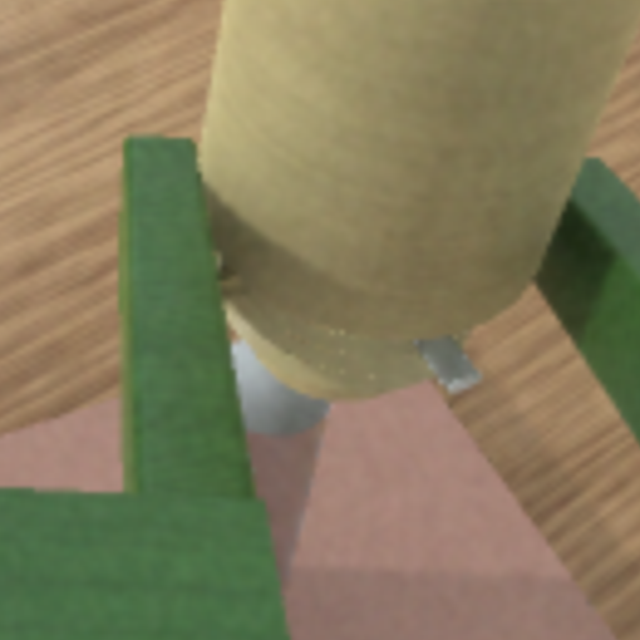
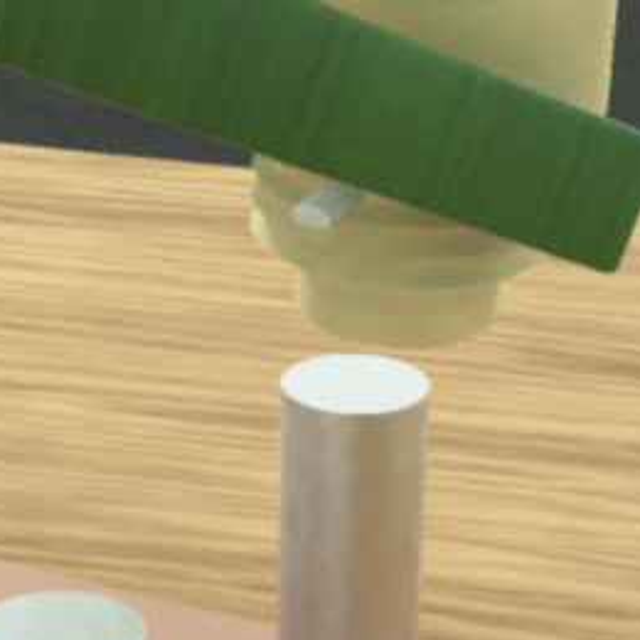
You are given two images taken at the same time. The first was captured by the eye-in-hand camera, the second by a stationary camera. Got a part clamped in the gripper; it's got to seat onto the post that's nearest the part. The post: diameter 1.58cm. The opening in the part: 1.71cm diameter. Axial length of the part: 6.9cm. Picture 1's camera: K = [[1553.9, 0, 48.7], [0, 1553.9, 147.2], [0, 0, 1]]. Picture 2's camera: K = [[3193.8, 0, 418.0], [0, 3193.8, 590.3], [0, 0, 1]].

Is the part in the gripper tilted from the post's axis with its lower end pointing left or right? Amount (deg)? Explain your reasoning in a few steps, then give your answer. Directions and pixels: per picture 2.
Lower end at [397, 306]
30 mm back along its center line: [414, 27]
If it were straight, that would be at [407, 24]
The difference has a component of 7.2 px right
At about 10.13 px/mm, that's 7.2 / 10.13 = 0.7 mm
Its rear end leans asin(0.7 / 30) = 1° that way, so its lower end points left
Final answer: Left, 1 degree
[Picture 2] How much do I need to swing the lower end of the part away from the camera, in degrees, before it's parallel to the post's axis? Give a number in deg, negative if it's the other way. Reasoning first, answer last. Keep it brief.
If it were straight, the part would be seen about 68° from end-on
It's seen about 66° from end-on
Its rear end leans 68 - 66 = 2° towards the camera, so its lower end points away from the camera
Final answer: -2
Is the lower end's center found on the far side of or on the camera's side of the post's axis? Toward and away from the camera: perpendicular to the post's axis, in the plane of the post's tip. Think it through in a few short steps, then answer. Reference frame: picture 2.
Picture 2: lower end at [397, 306], post at [355, 383]
Picture 1: lower end at [330, 333], post at [271, 385]
Let g be the gap along the axis, d the offset away from picture 2's camera, and s the offset to the right in picture 2
s ≈ 4.1 mm
In picture 2 it looks 8.0 mm out along the axis: 0.92 g + 0.4 d = 8.0
In picture 1 it looks 5.9 mm across the axis (right is positive): -0.87 d + 0.49 s = 5.9
Solving: g = 10.6 mm, d = -4.5 mm
Final answer: Camera's side
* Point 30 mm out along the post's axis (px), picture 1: [302, 225]
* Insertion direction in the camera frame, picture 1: [-0.02, 0.72, 0.70]
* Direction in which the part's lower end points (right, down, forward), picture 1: [-0.05, 0.71, 0.70]
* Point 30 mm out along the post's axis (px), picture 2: [363, 112]
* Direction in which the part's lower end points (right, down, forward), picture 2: [-0.06, 0.88, 0.48]
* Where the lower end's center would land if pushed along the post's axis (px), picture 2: [393, 401]
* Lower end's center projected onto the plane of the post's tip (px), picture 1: [318, 386]
